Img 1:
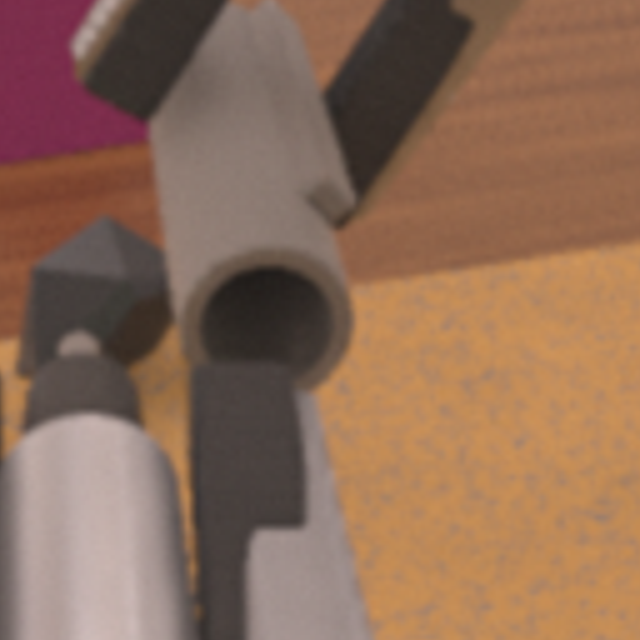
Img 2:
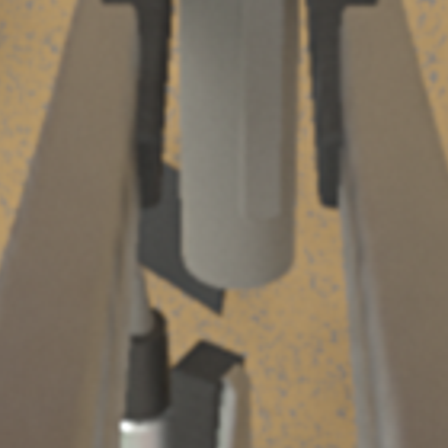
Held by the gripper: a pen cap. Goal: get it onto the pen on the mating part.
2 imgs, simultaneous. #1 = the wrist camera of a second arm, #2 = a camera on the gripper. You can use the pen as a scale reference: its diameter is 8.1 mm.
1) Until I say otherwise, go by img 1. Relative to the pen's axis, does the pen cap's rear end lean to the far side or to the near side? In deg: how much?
0.0°
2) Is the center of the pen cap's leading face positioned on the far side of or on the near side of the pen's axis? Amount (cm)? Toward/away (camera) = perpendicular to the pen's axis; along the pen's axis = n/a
far side, 0.33 cm
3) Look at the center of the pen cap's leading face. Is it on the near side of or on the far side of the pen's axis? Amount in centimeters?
far side, 0.33 cm
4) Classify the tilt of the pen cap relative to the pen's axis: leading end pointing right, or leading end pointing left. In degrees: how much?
0.0°
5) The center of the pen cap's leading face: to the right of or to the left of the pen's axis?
right
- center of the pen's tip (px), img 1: (79, 349)
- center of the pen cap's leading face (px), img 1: (266, 327)
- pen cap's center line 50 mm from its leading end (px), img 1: (214, 82)
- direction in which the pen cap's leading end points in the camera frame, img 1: [0.03, 0.45, -0.89]
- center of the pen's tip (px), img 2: (134, 271)
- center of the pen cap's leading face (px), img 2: (239, 256)
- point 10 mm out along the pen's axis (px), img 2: (130, 202)
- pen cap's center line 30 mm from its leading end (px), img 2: (239, 19)
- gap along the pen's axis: 0.66 cm
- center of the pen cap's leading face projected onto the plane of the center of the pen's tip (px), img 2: (239, 302)
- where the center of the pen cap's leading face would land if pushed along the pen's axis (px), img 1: (275, 369)
